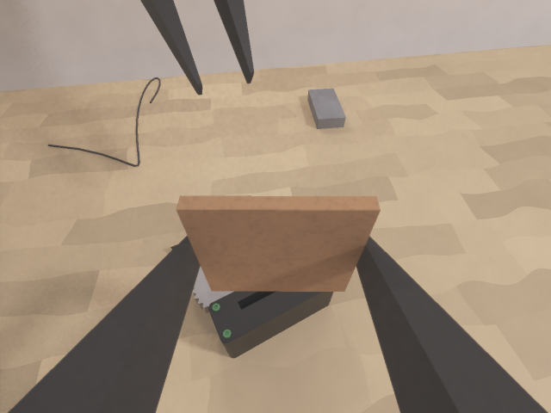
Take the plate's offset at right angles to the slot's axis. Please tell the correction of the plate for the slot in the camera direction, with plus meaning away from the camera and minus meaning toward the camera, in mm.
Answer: +34.2 mm
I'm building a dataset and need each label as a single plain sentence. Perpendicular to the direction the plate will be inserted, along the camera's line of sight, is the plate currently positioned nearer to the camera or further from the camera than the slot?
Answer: It is positioned nearer to the camera.
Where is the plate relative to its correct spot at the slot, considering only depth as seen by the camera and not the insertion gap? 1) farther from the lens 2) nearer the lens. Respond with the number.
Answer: 2
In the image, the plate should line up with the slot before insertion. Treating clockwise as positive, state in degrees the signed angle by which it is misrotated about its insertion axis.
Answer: +29°
